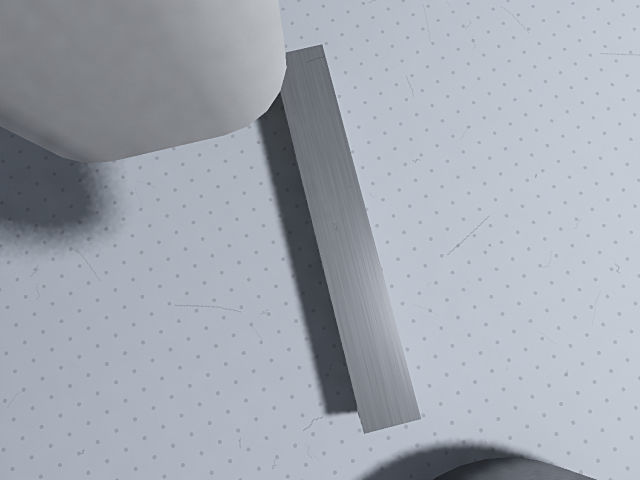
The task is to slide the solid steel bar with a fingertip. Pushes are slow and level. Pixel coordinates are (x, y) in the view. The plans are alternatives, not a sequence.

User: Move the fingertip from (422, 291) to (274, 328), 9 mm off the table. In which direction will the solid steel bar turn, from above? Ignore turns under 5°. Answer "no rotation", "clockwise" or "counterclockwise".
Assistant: clockwise

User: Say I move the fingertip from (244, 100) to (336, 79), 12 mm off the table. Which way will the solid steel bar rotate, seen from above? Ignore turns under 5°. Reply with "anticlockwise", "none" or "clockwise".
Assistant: clockwise

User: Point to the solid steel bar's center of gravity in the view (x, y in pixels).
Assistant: (340, 230)

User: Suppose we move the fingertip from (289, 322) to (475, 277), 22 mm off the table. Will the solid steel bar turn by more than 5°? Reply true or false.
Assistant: true

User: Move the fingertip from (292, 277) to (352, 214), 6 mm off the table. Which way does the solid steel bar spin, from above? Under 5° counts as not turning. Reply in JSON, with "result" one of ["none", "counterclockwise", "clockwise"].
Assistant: {"result": "none"}

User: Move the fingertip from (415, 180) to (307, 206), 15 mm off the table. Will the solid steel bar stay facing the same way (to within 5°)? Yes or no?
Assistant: No

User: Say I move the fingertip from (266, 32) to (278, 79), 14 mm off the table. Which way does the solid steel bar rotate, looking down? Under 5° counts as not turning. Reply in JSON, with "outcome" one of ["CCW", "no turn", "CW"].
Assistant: {"outcome": "no turn"}

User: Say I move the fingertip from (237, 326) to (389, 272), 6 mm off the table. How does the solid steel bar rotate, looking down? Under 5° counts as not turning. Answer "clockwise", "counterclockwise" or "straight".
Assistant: counterclockwise
